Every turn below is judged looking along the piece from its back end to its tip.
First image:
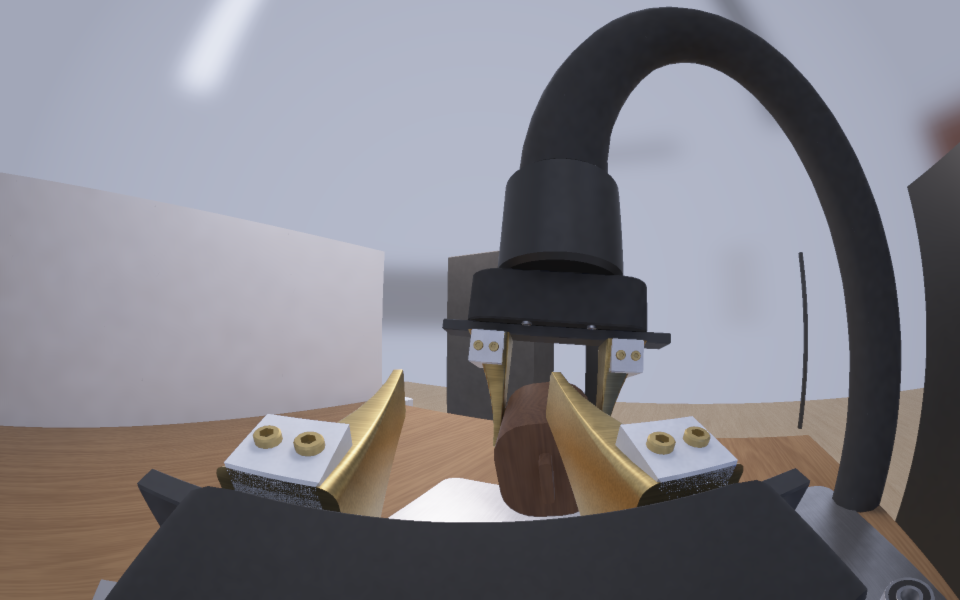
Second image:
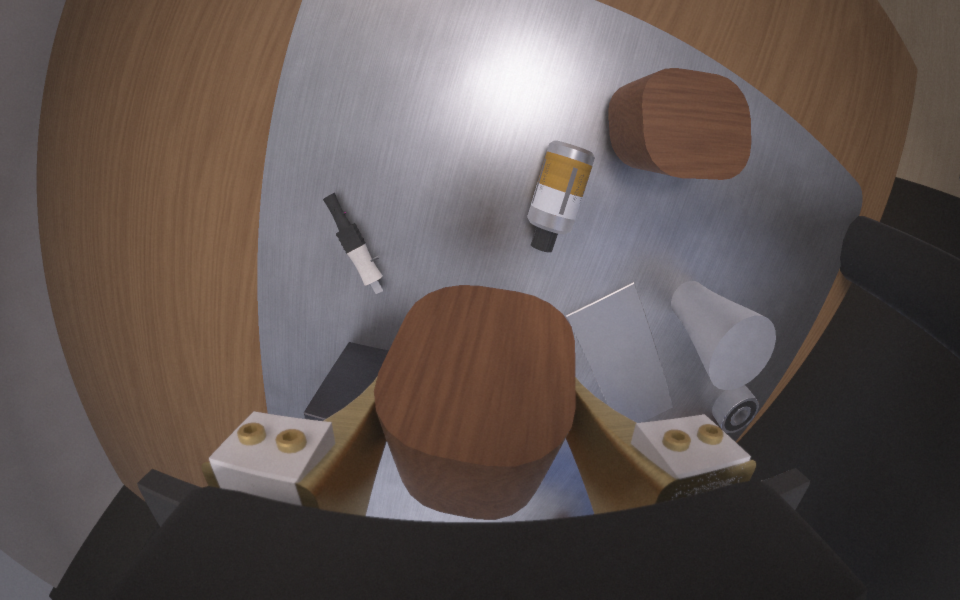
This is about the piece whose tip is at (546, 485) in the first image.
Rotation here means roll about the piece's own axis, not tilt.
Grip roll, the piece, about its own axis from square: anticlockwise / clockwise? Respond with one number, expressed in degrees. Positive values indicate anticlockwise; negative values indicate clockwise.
-11.3
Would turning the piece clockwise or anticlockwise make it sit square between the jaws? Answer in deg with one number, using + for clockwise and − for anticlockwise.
-11.3
